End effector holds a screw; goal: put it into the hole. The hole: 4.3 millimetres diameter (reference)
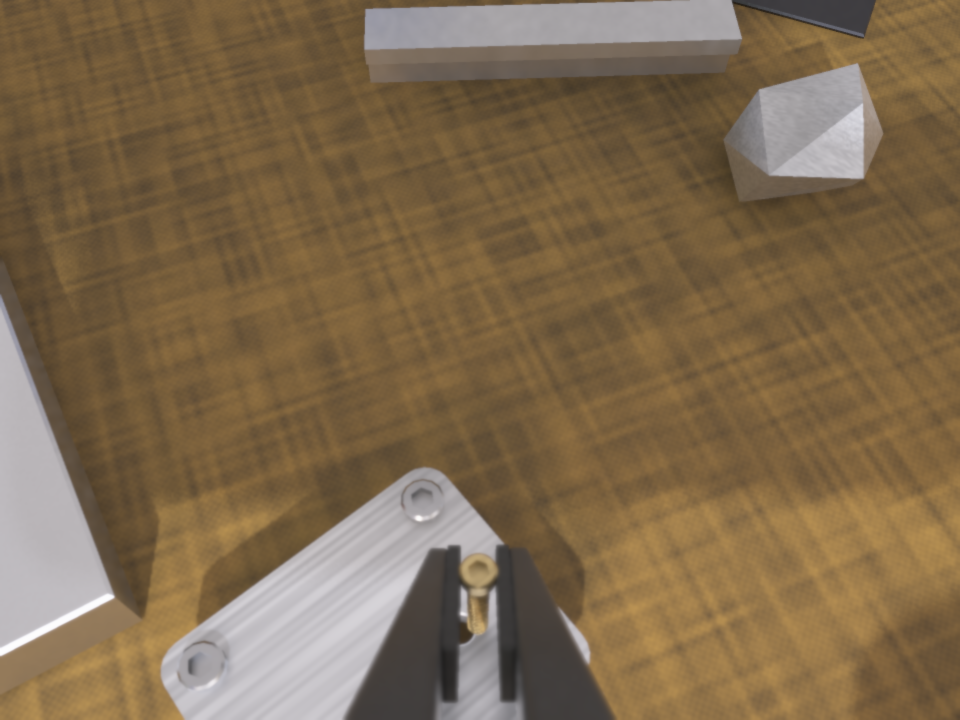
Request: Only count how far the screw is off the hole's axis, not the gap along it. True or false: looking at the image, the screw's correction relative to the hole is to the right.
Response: False

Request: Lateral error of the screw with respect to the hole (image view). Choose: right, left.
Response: Right

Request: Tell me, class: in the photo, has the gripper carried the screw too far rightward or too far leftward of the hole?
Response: It has carried it too far rightward.

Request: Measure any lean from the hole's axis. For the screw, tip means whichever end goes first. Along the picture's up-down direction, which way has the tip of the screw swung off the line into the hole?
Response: Downward

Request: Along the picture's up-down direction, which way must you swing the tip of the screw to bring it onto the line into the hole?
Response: Upward
